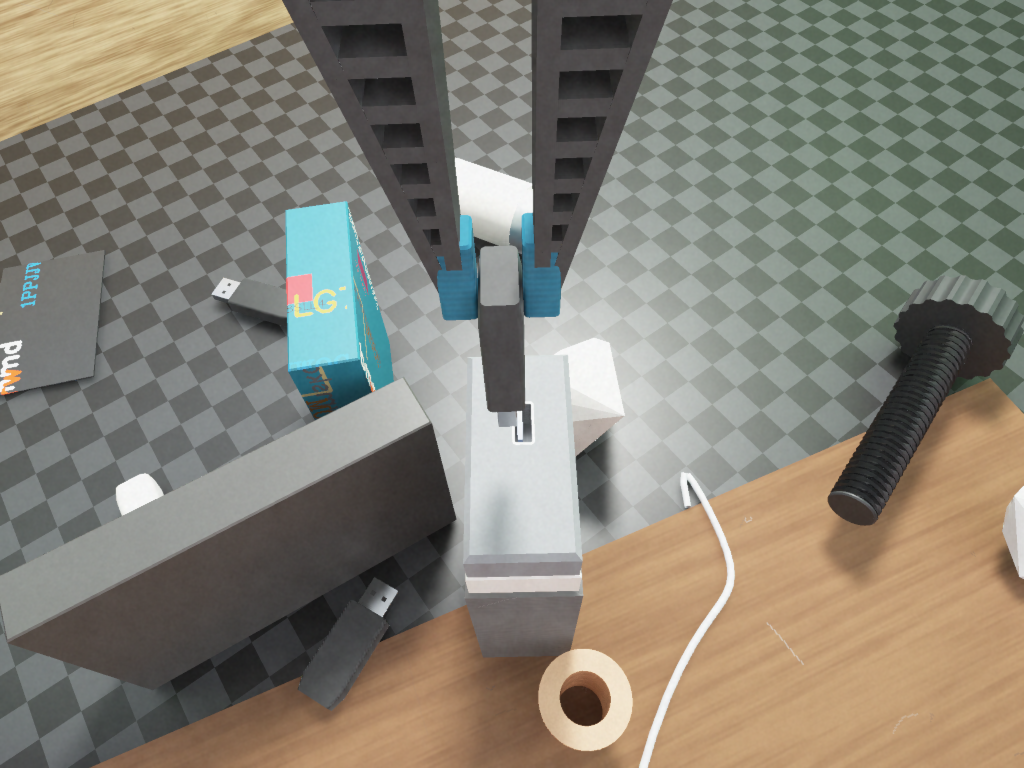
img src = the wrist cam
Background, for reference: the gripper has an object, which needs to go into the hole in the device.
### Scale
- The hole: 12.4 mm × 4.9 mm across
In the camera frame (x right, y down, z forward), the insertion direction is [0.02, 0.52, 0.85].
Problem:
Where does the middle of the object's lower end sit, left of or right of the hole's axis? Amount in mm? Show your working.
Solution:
Tip at (507, 405), hole at (523, 422)
Gap along the axis ≈ 23.5 mm
Pushed straight in, it lands at (509, 448)
Its miss has a component of 14.3 px left
Scale that way ≈ 3.61 px/mm
Offset = 14.3 / 3.61 = 4.0 mm
Answer: 4.0 mm left
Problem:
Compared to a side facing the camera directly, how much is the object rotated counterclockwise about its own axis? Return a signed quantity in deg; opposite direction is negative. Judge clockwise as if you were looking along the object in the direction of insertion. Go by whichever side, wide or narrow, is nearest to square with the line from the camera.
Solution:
-2
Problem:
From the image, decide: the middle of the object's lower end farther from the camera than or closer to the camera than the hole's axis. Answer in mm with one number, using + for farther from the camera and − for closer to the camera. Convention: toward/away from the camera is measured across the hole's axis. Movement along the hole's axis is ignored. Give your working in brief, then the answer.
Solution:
Tip at (507, 405), hole at (523, 422)
Gap along the axis ≈ 23.5 mm
Pushed straight in, it lands at (509, 448)
Its miss has a component of 24.9 px closer to the camera
Scale that way ≈ 3.21 px/mm
Offset = 24.9 / 3.21 = 7.8 mm
Answer: -7.8
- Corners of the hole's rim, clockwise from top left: (513, 403), (531, 403), (532, 442), (514, 442)
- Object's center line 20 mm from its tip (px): (504, 360)
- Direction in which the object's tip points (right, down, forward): [0.02, 0.52, 0.85]
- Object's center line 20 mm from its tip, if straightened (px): (504, 360)
